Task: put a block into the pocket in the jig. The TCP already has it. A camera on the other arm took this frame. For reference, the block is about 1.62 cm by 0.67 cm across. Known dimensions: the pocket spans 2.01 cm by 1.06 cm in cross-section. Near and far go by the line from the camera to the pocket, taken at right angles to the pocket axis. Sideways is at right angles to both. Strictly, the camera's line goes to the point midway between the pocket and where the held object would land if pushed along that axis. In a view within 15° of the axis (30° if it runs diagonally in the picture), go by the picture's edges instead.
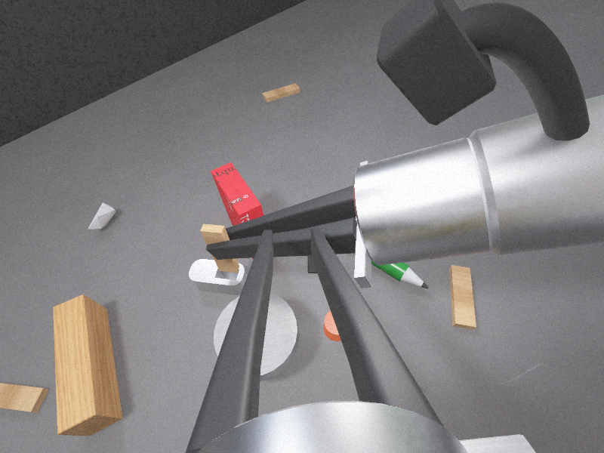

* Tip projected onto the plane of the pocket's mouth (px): [232, 274]
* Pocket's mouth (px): [227, 273]
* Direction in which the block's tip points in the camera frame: [0.04, 0.63, 0.78]
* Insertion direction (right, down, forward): [0.05, 0.58, 0.81]
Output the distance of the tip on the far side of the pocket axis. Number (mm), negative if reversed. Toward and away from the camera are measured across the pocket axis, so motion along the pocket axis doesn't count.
-4
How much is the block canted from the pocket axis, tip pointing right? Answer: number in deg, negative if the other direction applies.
-2
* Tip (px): [229, 268]
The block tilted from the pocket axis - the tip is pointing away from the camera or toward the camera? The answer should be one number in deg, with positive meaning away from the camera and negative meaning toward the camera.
-3
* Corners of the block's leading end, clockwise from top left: [221, 264], [239, 266], [237, 273], [219, 270]
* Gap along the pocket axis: 12 mm
